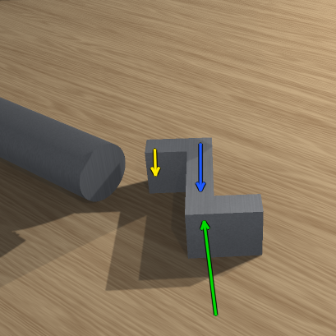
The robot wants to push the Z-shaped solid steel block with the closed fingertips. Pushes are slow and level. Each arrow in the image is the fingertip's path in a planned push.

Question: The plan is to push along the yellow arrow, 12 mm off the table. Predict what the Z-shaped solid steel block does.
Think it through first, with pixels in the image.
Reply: The push goes from (154, 149) to (155, 174).
In the image, it goes mostly down.
The center of mass is at (200, 193). Projected to the push's height, it's at (201, 198).
The push's line passes left of the center of mass.
Pushing down, left of the center of mass, turns it counterclockwise.
Answer: It slides, and turns counterclockwise by about 15° (seen from above).
